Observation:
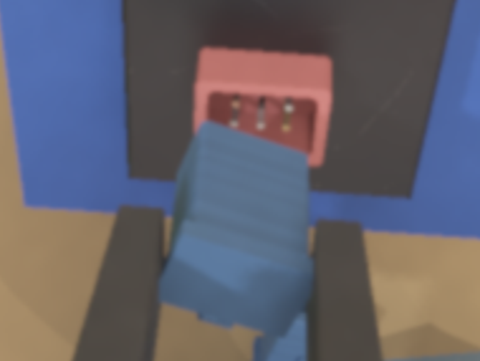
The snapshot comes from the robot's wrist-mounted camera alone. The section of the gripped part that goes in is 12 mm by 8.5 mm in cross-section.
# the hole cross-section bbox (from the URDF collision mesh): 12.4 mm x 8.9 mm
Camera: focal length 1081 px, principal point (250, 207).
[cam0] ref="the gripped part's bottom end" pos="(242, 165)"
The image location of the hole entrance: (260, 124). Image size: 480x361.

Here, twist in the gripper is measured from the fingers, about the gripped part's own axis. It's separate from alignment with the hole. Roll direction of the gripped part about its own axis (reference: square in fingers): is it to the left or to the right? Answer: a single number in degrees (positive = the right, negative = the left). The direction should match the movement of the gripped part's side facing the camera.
18
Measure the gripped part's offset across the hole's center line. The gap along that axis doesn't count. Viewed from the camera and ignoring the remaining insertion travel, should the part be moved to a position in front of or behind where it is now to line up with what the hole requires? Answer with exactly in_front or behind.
behind
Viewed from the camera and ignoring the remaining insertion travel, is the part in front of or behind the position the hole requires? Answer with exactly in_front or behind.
in_front
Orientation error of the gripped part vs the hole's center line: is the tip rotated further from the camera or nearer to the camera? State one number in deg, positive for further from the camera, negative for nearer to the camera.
5
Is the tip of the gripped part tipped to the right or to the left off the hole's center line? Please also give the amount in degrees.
1° left
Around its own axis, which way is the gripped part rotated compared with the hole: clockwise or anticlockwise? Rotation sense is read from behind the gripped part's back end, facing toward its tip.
clockwise
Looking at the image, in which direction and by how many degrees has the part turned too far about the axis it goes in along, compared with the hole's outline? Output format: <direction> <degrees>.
clockwise 18
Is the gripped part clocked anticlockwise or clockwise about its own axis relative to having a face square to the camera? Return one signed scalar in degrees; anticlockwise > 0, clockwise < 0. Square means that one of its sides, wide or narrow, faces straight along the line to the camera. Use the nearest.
-19
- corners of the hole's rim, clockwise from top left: (206, 90), (319, 98), (311, 157), (204, 150)
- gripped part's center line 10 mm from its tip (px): (238, 228)
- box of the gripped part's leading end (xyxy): [175, 116, 311, 210]
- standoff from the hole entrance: 0.010 m
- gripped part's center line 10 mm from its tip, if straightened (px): (237, 234)
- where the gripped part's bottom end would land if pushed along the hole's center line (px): (246, 106)
